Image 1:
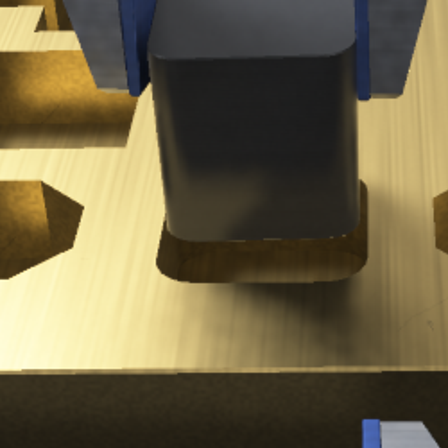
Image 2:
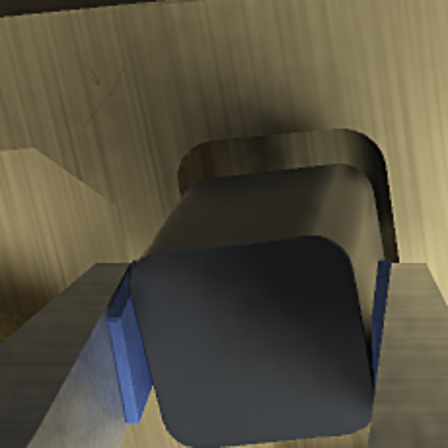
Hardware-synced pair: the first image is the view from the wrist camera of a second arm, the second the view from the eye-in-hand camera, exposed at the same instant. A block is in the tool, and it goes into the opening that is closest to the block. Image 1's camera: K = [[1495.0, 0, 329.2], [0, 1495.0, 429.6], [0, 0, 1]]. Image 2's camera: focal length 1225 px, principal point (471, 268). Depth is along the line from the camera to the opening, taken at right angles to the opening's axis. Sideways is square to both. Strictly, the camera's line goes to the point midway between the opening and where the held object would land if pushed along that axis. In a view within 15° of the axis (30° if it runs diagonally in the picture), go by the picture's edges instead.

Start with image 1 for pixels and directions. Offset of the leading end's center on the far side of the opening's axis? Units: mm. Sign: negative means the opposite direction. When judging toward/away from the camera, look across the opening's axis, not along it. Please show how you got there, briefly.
Image 1: leading end at (265, 190), opening at (265, 224)
Image 2: leading end at (289, 260), opening at (291, 233)
Let g be the gap along the axis, d the offset away from image 1's camera, and s the offset to the right in image 1
s ≈ 0.4 mm
In image 1 it looks 5.2 mm out along the axis: 0.85 g + 0.53 d = 5.2
In image 2 it looks 1.2 mm across the axis (right is positive): 0.57 d - 0.82 s = 1.2
Solving: g = 4.4 mm, d = 2.7 mm
Answer: 2.7

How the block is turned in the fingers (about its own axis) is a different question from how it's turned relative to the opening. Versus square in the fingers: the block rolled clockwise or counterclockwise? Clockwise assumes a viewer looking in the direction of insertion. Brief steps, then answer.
Across its leading end, its midline runs from (171, 192) to (358, 188)
Square in the fingers, that would run from (173, 186) to (358, 194)
So it's rolled about 7° counterclockwise
Answer: counterclockwise

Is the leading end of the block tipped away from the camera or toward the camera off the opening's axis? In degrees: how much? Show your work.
If it were straight, the block would be seen about 60° from end-on
It's seen about 60° from end-on
Its tail end leans 60 - 60 = 0°
Answer: 0 deg

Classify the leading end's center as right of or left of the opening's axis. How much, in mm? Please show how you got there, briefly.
Leading end at (265, 190), opening at (265, 224)
Gap along the axis ≈ 4.5 mm
Pushed straight in, it lands at (266, 215)
Its miss has a component of 2.4 px right
Scale that way ≈ 6.45 px/mm
Offset = 2.4 / 6.45 = 0.4 mm
Answer: right, 0.4 mm

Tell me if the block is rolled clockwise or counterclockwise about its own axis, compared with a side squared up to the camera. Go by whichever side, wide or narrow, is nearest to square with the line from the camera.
clockwise

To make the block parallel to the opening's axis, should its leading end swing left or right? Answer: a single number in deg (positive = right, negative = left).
0
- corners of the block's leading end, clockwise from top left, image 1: (178, 146), (357, 142), (360, 238), (164, 243)
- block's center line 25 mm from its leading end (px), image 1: (255, 38)
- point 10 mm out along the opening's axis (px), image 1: (261, 167)
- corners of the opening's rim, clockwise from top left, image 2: (169, 144), (380, 124), (407, 318), (209, 335)
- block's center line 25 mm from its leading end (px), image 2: (260, 333)
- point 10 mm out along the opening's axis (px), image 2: (281, 258)
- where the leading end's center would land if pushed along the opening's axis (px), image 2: (293, 249)
